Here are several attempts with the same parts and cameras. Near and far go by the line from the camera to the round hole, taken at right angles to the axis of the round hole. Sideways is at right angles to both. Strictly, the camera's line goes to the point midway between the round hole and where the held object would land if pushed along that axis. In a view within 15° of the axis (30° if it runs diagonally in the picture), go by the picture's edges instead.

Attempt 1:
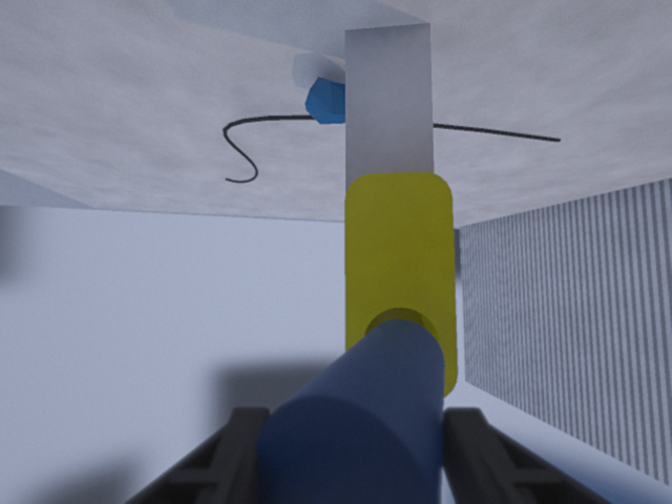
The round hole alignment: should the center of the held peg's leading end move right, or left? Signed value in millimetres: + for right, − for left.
2.2

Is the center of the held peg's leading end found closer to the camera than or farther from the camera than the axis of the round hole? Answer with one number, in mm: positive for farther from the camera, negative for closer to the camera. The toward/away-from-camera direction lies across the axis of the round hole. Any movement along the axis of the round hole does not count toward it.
0.4

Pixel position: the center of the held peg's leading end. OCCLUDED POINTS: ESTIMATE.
[401, 359]

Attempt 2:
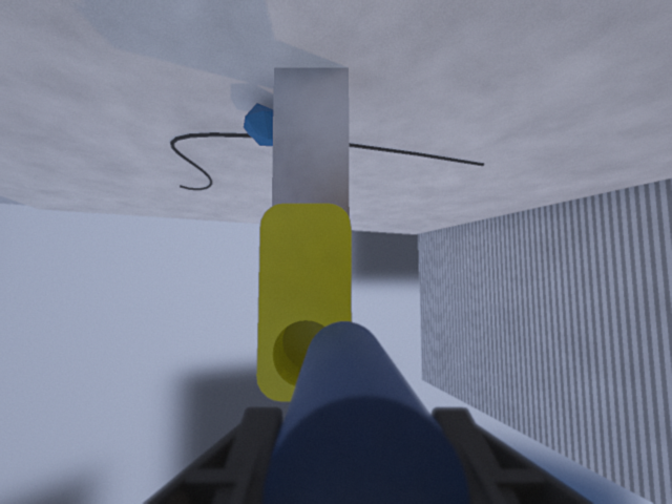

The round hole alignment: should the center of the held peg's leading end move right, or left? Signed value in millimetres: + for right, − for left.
-16.6

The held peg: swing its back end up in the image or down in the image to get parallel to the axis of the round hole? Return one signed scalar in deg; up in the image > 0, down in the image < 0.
0

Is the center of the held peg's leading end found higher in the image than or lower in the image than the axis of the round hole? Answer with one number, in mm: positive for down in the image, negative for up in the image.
-5.1

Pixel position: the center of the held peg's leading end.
[345, 360]

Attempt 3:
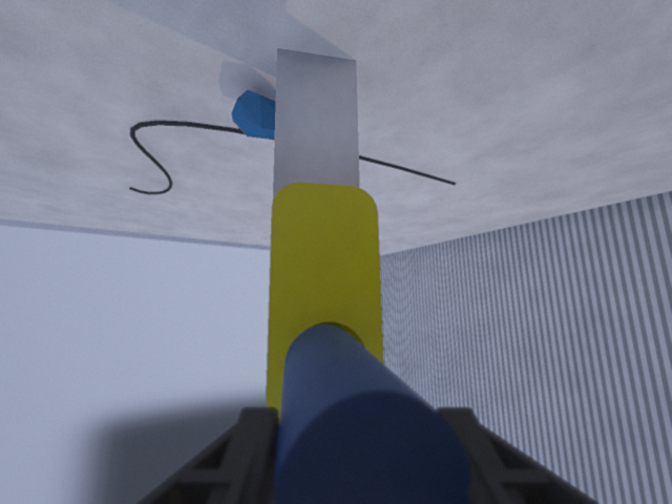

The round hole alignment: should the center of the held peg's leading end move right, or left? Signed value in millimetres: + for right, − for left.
2.2

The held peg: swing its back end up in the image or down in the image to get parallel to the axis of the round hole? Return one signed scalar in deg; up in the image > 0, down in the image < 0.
4

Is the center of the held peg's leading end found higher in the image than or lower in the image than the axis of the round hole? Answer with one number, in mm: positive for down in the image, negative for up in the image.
-0.3

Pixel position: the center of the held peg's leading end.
[323, 364]

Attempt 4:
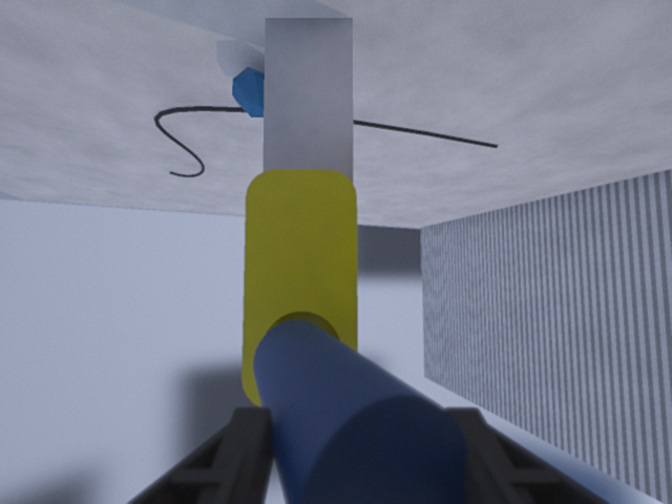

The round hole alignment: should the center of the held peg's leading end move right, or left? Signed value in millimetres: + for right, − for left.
1.3

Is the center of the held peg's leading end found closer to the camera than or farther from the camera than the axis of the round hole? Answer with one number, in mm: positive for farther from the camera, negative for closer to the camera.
1.5

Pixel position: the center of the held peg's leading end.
[294, 360]

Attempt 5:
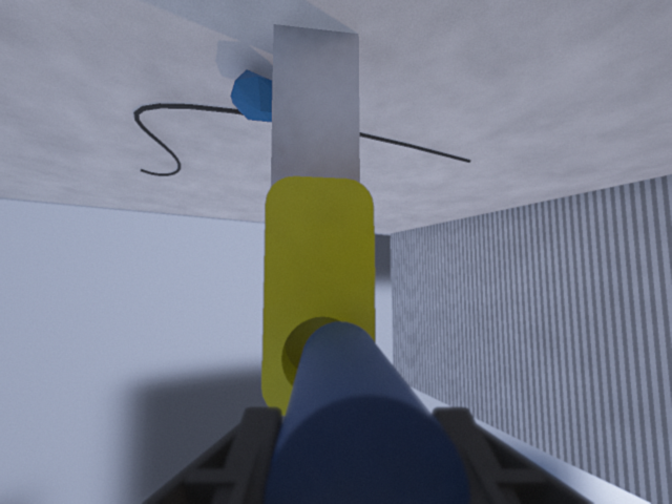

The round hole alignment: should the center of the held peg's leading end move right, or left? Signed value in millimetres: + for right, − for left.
-5.7

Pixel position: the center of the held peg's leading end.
[340, 360]
